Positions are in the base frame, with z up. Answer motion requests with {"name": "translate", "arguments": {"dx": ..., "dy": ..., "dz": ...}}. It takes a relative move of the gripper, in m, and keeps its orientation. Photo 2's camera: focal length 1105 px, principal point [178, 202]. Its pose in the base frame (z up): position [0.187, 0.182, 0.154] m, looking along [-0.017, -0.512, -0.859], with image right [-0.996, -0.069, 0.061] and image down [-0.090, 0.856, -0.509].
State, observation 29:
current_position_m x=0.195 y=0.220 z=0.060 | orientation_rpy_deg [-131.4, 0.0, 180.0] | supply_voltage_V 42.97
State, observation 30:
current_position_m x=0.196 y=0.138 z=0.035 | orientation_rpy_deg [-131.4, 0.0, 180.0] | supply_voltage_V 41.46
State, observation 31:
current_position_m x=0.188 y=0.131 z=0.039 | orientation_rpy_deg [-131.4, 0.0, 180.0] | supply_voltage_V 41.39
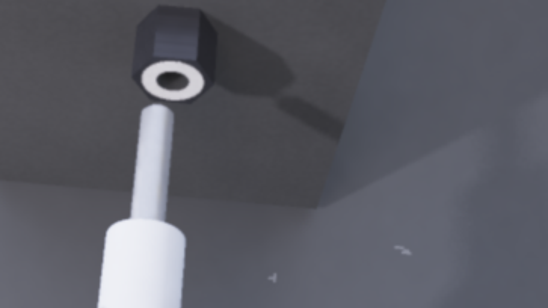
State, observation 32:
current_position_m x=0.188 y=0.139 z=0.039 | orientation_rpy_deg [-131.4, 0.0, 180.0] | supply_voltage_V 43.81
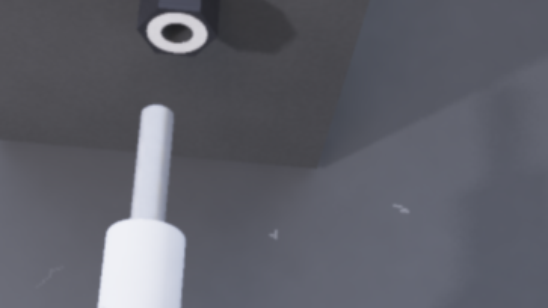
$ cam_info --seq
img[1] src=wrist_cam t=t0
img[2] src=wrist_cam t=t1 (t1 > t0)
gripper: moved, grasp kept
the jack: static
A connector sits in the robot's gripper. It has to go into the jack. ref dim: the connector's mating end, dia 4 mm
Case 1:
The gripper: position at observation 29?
x=0.195 y=0.220 z=0.060

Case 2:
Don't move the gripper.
{"name": "translate", "arguments": {"dx": 0.000, "dy": 0.000, "dz": 0.000}}
